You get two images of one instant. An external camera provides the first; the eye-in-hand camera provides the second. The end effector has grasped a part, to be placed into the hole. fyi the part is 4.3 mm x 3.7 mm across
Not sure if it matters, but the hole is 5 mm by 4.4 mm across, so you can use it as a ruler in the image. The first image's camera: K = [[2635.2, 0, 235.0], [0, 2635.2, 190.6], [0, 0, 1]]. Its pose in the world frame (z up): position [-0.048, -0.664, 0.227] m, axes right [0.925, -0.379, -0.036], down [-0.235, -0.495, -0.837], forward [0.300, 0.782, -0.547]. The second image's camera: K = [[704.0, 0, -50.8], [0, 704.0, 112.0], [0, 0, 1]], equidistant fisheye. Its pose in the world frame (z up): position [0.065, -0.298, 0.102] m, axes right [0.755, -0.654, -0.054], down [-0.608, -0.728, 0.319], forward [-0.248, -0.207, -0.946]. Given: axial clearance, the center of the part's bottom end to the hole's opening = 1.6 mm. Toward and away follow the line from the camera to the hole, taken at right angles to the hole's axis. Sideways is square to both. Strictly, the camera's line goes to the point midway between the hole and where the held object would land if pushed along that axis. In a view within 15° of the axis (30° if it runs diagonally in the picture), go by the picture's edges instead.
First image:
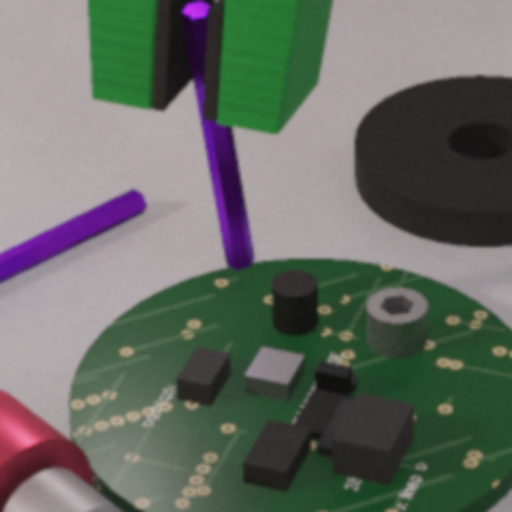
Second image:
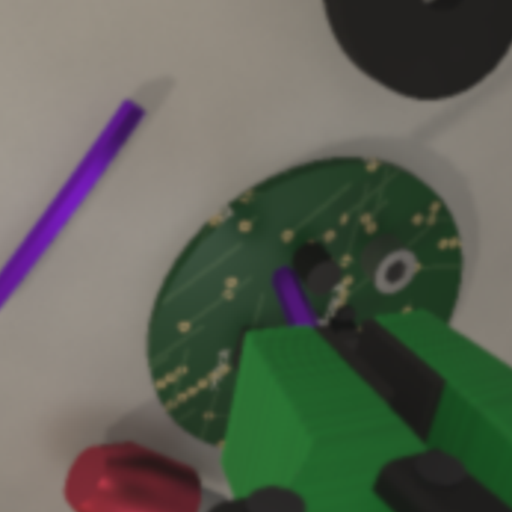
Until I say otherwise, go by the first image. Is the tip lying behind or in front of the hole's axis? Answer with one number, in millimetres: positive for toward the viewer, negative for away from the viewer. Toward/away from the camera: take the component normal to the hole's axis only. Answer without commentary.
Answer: -8.9
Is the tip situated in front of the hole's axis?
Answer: No
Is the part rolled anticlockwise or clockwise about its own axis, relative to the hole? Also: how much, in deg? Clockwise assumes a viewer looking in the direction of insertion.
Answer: Unclear from this view: somewhere between 4° clockwise and 25° anticlockwise. I'd look again from closer, or from another side.
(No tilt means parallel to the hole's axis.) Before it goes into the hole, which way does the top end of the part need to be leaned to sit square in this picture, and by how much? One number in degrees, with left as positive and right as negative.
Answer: -6°
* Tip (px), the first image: [241, 263]
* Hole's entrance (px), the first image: [397, 305]
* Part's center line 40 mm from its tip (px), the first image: [198, 23]
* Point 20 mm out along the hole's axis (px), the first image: [396, 186]
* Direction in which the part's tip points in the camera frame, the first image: [0.14, 0.83, 0.54]
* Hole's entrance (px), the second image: [395, 272]
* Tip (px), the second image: [282, 275]
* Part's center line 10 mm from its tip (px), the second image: [298, 312]
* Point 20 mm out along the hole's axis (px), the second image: [452, 337]
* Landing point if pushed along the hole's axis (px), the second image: [279, 270]
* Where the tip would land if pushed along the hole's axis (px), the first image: [241, 272]
